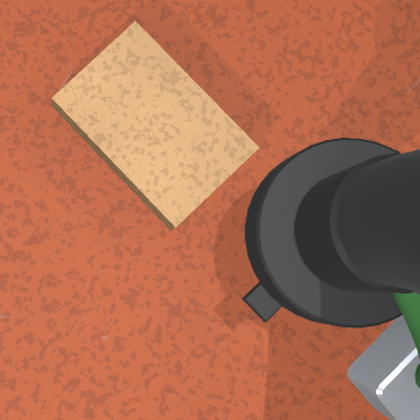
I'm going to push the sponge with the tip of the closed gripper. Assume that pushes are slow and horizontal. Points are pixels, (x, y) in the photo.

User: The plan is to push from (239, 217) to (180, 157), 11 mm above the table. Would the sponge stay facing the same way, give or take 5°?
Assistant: Yes
